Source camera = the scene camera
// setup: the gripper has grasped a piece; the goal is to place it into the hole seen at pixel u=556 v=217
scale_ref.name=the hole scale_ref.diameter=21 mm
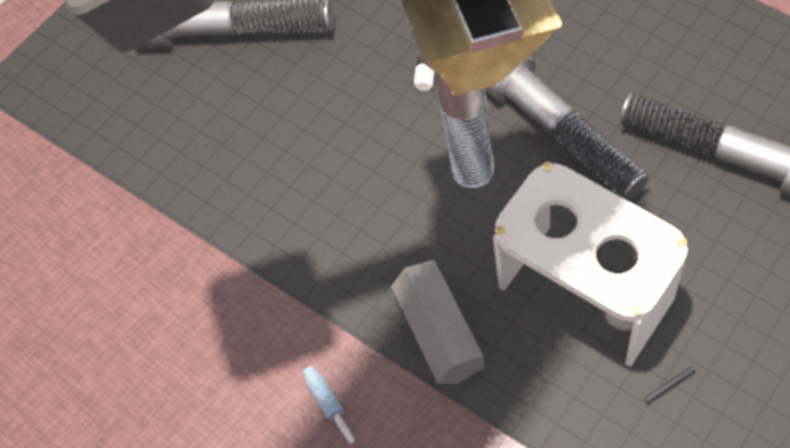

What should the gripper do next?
Move the piece 38 mm right and 20 mm towards the camera. Then push it straight in.
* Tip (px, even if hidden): (473, 170)
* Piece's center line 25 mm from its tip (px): (469, 142)
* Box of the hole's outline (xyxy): [534, 197, 577, 236]
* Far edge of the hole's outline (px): (554, 197)
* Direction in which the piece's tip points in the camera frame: [0.01, 0.40, 0.92]
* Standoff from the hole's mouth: 14 mm
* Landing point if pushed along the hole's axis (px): (475, 185)
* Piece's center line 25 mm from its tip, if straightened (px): (469, 142)
